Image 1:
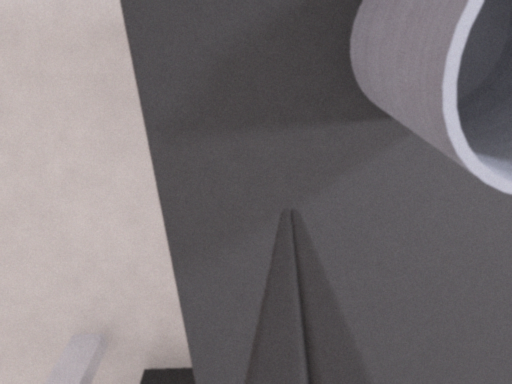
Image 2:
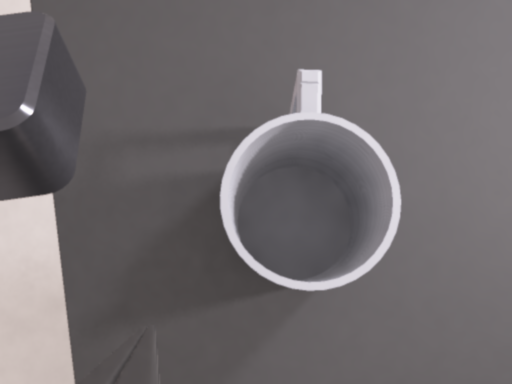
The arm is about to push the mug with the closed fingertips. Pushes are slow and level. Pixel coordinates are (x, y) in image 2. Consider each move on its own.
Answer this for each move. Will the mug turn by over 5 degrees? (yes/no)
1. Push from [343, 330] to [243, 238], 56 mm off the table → yes
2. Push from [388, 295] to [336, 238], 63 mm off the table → no
